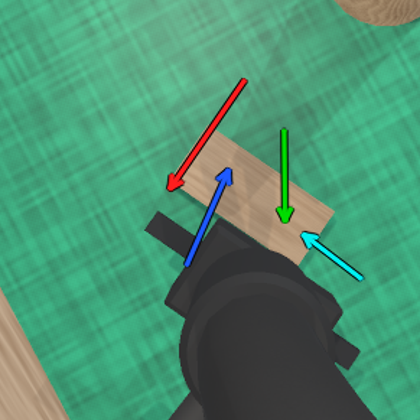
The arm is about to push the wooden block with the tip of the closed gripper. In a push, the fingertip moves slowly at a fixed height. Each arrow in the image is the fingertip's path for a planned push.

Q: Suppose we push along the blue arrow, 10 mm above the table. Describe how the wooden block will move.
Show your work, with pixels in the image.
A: The push goes from [186, 264] to [228, 170].
In the image, it goes mostly up.
The center of mass is at [251, 194].
The push's line passes left of the center of mass.
Pushing up, left of the center of mass, turns it clockwise.
Answer: It slides, and turns clockwise by about 30° (seen from above).
